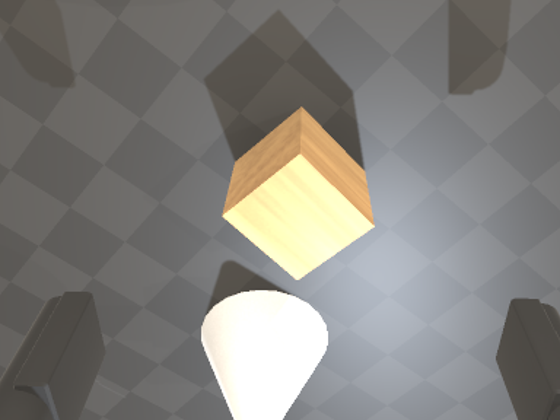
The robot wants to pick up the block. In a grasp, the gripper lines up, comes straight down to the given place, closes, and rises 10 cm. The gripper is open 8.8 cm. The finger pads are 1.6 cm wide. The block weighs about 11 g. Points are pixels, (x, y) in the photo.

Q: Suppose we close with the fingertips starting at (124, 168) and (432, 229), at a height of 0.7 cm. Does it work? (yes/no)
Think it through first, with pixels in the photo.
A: Way in: clear.
The fingers overlap it by 2.0 cm from their tips.
Width at the pads: 3.4 cm
Once gripped, the pads press on it about 10° from head-on.
Weight: about 11 g
Center of mass: (299, 191), 0.7 cm horizontally from the middle of where it's gripped
The pads can hold that.
Answer: yes
